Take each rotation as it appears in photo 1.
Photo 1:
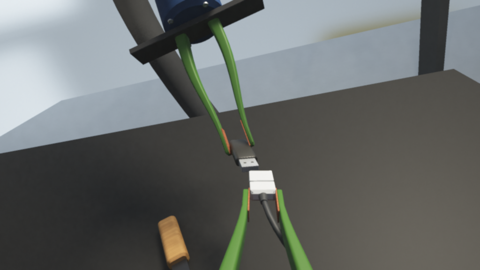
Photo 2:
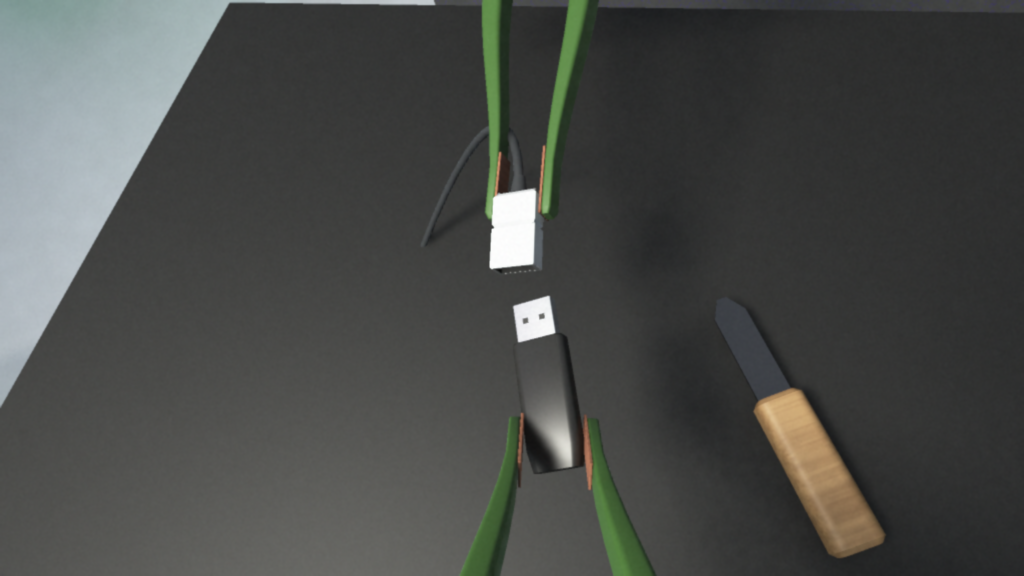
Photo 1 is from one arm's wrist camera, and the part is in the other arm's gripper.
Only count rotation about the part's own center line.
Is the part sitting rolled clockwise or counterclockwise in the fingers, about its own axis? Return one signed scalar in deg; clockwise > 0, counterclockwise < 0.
23
